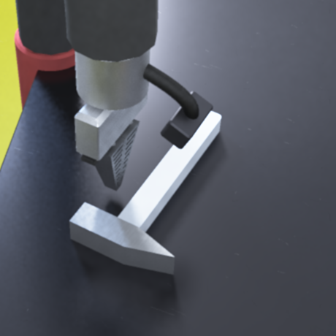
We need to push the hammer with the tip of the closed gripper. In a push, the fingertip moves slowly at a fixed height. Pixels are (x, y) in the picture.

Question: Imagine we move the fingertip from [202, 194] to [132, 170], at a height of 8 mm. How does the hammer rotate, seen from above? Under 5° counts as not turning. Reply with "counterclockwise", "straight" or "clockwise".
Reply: counterclockwise
